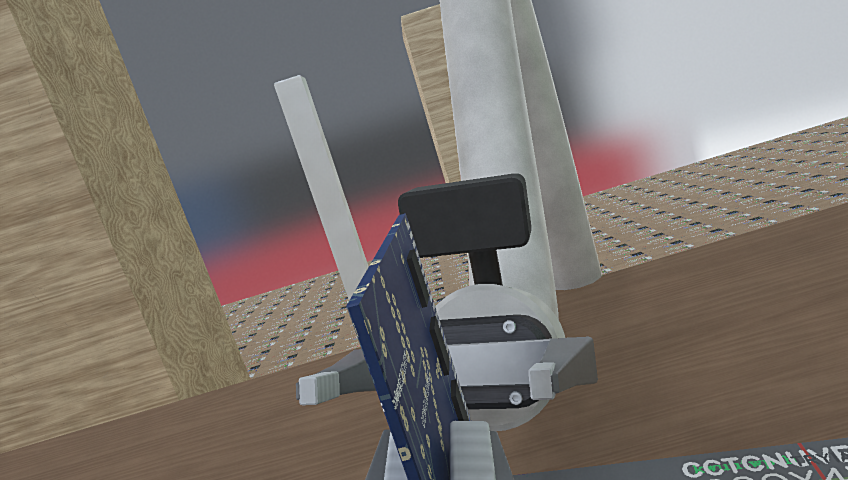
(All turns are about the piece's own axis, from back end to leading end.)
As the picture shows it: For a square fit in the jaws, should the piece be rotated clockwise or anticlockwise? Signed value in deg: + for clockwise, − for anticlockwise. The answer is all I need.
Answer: 17

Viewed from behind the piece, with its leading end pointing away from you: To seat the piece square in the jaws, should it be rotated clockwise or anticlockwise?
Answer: Clockwise

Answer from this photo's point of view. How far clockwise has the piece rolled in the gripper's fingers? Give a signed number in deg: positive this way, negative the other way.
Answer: -17
